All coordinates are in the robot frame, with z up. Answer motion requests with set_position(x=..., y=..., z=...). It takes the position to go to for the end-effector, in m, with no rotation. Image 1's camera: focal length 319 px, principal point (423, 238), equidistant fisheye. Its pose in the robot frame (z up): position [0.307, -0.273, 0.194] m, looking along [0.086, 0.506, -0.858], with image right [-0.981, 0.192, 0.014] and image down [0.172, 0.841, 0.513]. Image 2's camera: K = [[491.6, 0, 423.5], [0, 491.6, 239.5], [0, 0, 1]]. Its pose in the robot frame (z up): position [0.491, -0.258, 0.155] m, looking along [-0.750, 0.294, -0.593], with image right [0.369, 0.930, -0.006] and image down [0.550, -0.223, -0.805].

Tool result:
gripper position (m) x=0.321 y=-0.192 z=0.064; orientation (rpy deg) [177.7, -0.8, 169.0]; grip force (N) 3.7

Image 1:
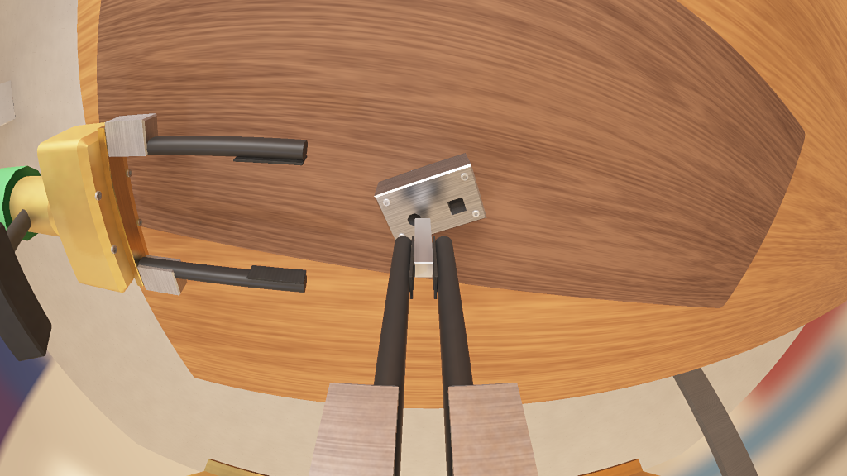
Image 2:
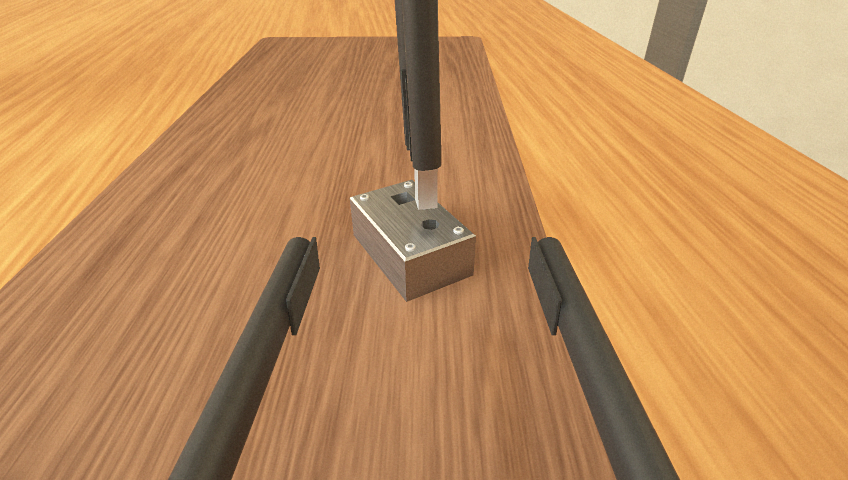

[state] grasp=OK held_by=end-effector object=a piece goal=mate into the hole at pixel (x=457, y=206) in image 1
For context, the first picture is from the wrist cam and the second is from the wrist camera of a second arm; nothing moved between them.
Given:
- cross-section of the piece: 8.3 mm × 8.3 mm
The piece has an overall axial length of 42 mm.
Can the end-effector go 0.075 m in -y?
set_position(x=0.321, y=-0.267, z=0.064)
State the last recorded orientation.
[177.7, -0.8, 169.0]
